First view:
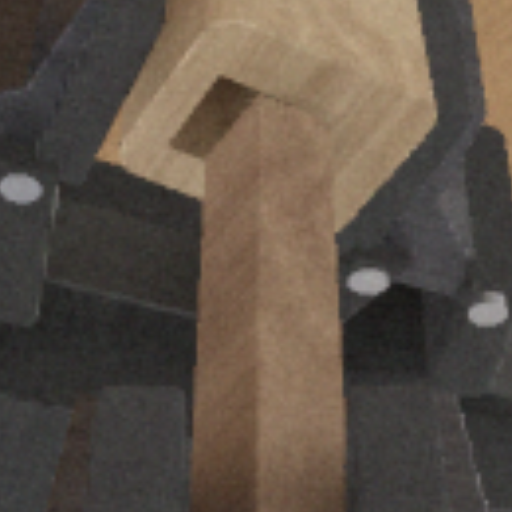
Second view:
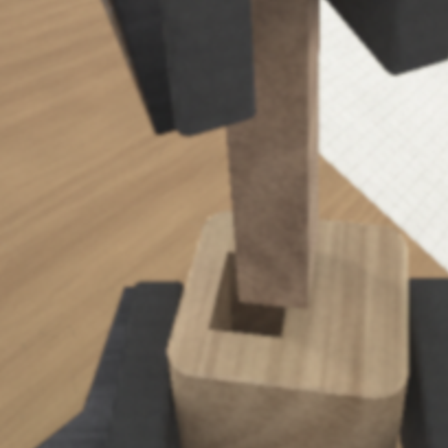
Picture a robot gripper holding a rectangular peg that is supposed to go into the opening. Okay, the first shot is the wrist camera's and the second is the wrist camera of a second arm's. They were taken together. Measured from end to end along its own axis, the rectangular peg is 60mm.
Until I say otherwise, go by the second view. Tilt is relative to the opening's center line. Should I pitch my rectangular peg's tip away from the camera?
No.
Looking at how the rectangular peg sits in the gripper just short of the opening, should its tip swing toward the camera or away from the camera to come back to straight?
Its tip should swing 1.8° toward the camera.
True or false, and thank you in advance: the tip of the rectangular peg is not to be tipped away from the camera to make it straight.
True
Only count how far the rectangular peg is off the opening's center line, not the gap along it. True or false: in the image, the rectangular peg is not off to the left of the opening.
True
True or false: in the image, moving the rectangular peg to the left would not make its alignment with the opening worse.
True
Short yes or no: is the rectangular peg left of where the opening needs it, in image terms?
No
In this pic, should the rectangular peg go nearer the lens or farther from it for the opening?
Nearer
